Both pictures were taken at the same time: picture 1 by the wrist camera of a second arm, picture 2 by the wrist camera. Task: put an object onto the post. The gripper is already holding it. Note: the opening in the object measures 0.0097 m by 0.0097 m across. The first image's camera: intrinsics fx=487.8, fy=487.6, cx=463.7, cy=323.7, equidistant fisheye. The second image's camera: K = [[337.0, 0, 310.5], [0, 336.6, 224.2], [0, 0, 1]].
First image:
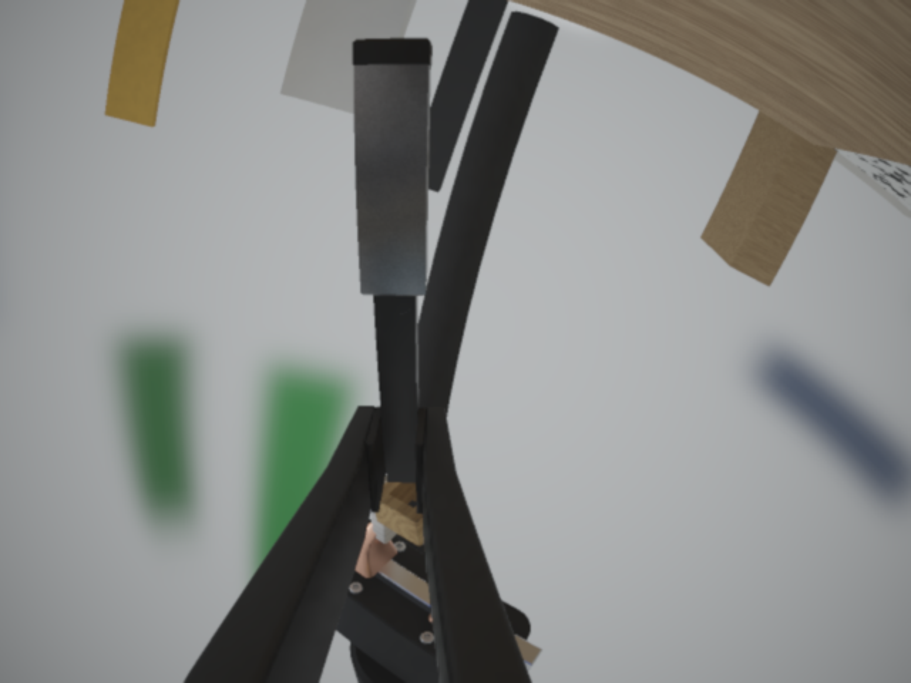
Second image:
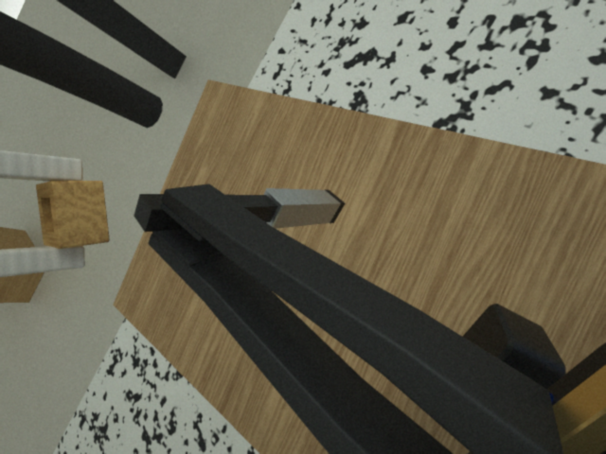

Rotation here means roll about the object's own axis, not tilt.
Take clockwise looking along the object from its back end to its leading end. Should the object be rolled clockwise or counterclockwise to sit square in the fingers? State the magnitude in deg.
0 degrees
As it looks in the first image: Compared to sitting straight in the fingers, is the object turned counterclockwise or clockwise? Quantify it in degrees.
0 degrees
